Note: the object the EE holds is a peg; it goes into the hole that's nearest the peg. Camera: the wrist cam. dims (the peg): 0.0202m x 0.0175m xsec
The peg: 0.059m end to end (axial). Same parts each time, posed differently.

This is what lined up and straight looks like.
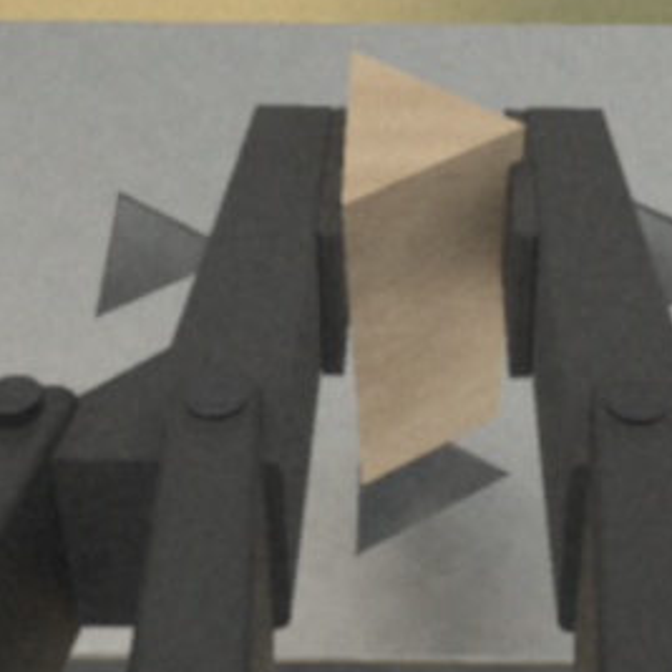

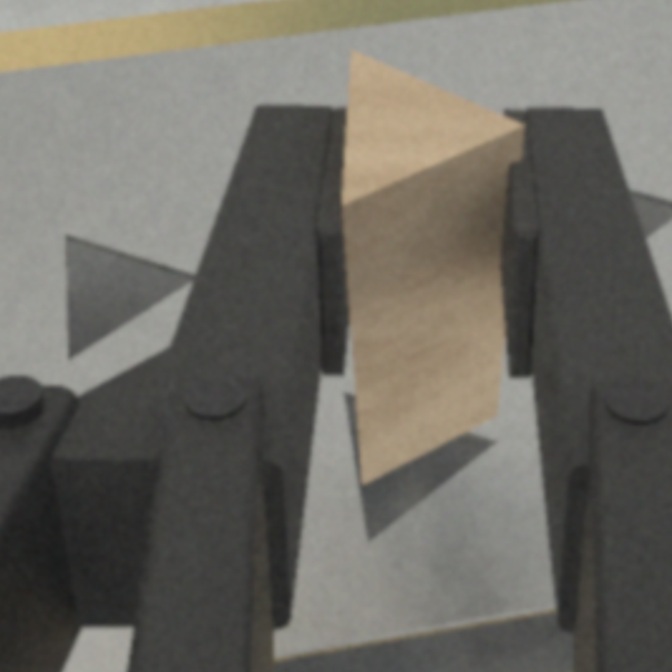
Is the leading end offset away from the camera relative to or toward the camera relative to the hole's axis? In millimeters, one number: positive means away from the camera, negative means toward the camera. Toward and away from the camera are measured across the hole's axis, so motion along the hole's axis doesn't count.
-6.1

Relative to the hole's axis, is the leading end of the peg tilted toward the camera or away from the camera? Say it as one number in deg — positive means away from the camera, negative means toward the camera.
0

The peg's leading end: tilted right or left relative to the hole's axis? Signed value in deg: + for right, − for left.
0
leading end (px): (409, 415)
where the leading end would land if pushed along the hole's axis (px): (409, 494)
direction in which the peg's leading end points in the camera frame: [0.00, 0.62, 0.78]
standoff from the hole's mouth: 23.8 mm

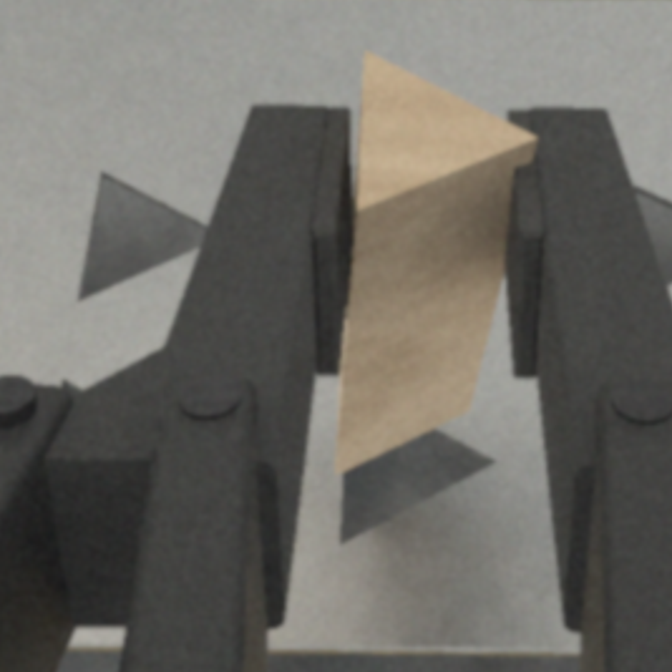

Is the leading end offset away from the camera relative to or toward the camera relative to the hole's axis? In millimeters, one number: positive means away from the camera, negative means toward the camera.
+1.4

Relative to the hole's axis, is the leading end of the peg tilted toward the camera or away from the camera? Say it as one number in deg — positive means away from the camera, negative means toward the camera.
0

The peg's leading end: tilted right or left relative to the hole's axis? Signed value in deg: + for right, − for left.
-5
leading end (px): (382, 407)
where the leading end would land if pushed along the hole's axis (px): (384, 452)
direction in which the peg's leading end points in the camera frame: [-0.09, 0.60, 0.80]
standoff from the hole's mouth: 13.8 mm

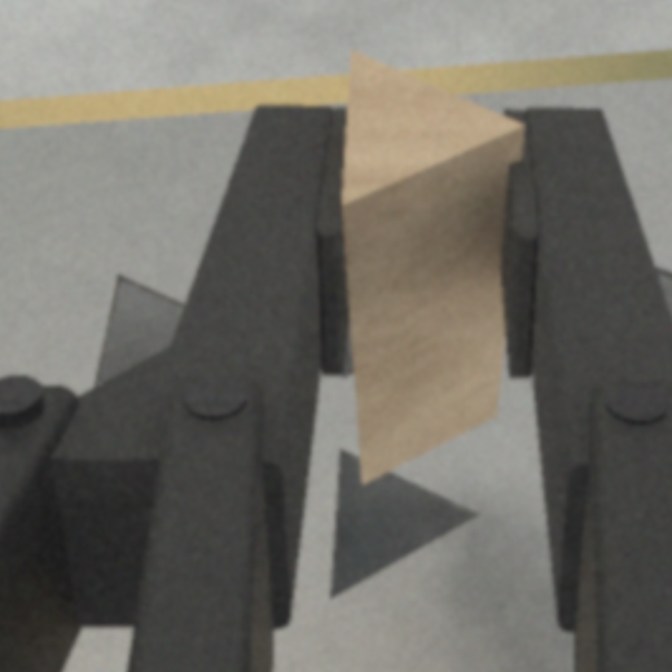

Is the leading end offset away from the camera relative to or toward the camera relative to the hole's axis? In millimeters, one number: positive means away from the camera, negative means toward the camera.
-1.9

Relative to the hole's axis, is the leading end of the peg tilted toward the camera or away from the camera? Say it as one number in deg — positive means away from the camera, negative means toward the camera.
+6

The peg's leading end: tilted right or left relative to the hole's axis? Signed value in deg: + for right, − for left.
-5
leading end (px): (409, 415)
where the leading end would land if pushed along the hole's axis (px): (431, 517)
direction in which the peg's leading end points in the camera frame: [0.00, 0.62, 0.78]
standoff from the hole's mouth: 26.9 mm

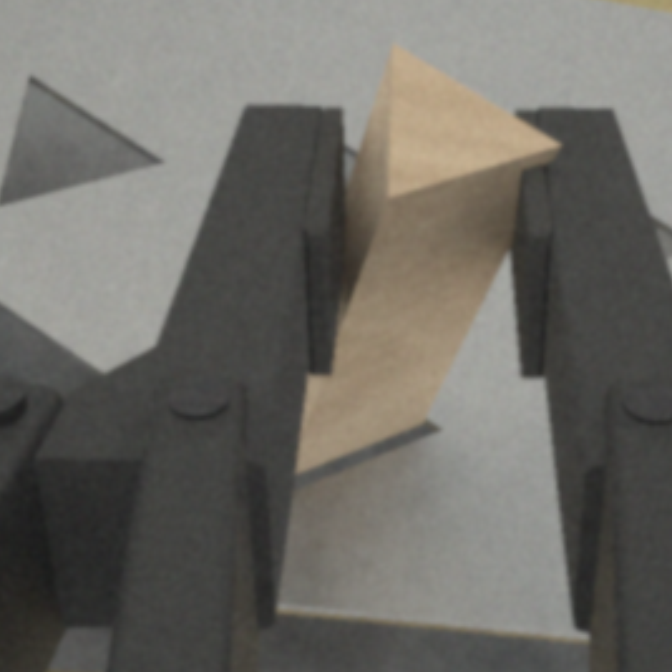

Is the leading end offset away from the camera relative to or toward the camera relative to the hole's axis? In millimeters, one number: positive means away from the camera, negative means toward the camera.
+0.4

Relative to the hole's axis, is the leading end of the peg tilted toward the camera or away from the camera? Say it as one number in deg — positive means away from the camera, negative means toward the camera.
0

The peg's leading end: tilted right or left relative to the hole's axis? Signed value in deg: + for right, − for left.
0
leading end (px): (336, 412)
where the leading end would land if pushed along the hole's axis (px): (336, 412)
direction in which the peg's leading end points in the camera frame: [-0.23, 0.61, 0.76]
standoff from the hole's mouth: 0.2 mm

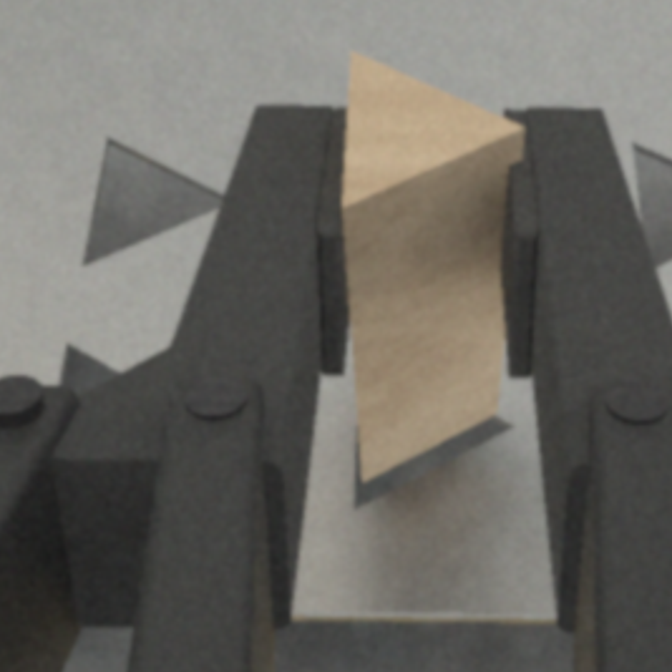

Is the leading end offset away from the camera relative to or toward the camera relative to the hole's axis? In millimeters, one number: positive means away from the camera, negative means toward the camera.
-0.8

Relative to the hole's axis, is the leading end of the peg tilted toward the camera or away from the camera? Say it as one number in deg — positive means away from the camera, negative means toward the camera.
0

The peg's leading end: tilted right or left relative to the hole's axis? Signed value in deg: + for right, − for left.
0
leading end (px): (409, 412)
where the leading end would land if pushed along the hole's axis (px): (409, 430)
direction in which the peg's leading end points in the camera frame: [0.00, 0.61, 0.79]
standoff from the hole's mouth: 5.2 mm

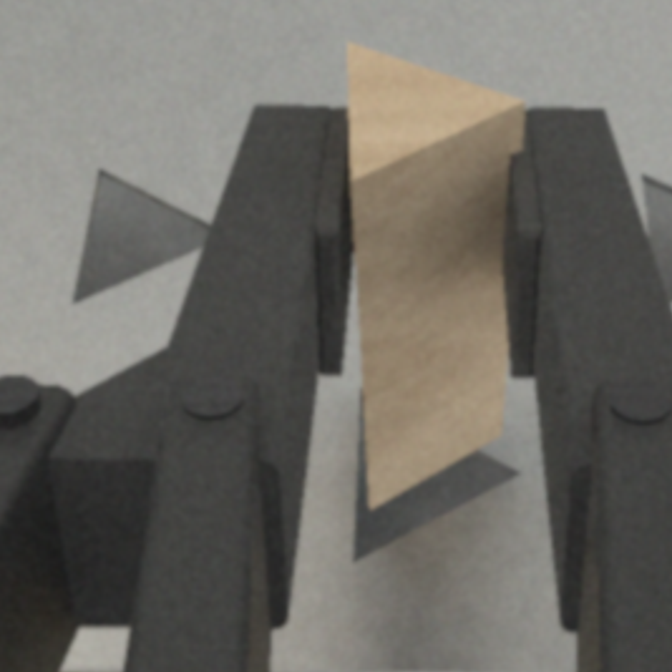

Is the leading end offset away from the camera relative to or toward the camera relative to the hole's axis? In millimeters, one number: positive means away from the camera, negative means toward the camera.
+2.8

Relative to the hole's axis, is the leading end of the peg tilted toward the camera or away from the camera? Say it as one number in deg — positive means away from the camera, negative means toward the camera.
-6

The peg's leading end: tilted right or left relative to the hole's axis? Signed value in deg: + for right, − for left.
0
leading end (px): (412, 439)
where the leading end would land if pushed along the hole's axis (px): (412, 452)
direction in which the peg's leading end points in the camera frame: [0.00, 0.70, 0.72]
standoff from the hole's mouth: 3.7 mm

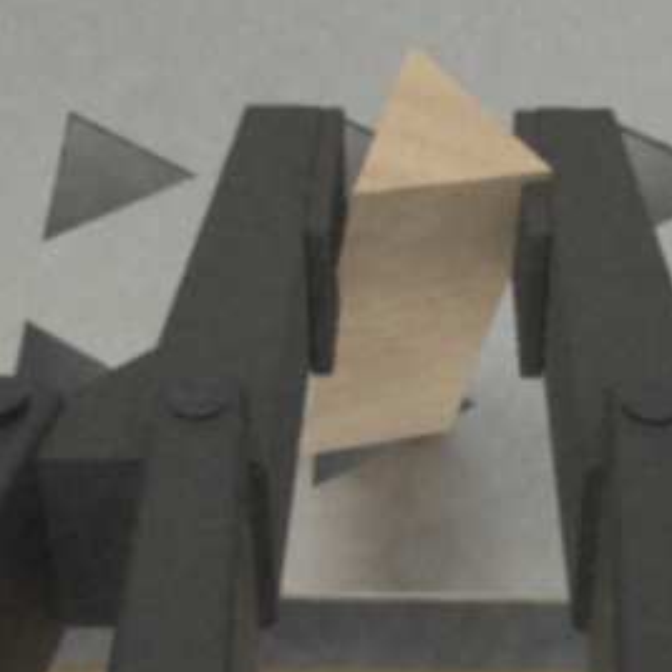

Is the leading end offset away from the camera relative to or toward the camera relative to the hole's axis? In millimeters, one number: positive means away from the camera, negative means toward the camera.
-0.9

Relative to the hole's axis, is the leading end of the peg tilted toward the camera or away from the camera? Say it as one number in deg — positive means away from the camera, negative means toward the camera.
+1

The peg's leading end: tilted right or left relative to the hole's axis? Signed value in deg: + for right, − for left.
-9
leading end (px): (366, 402)
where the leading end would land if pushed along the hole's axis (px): (366, 409)
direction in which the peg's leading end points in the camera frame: [-0.15, 0.58, 0.80]
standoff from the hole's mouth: 1.9 mm
